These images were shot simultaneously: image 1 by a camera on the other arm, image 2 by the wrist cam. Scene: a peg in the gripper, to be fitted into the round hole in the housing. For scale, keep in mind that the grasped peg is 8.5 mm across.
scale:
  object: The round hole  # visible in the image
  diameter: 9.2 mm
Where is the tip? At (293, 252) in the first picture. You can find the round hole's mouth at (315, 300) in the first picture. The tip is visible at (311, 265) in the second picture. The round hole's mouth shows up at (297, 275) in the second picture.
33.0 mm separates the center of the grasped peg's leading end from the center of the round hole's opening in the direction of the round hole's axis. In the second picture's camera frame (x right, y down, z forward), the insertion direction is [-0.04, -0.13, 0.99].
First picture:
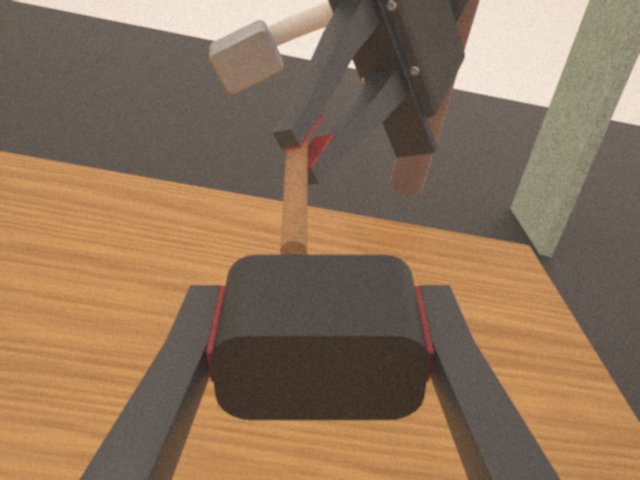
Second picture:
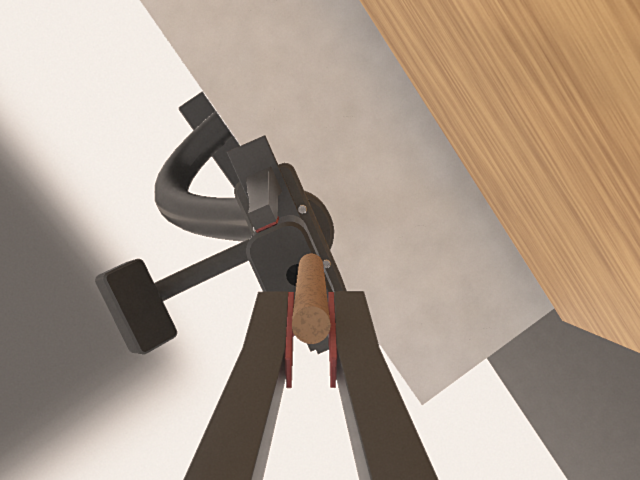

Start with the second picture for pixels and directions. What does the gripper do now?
Move the peg 4.9 mm left and 9.8 mm down in the image. Then guide it straight in.
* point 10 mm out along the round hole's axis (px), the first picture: (315, 276)
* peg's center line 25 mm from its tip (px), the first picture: (295, 208)
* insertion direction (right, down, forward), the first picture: [0.00, 0.57, -0.82]
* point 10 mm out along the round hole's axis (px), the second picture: (297, 280)
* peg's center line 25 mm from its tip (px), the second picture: (311, 279)
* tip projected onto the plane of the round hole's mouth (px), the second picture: (309, 251)
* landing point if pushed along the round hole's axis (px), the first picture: (289, 324)
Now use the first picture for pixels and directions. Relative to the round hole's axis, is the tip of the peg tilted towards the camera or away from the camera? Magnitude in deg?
1 deg away
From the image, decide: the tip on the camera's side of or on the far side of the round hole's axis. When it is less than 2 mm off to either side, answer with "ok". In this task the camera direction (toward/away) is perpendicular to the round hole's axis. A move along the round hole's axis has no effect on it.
far side
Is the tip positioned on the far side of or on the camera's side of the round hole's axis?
far side
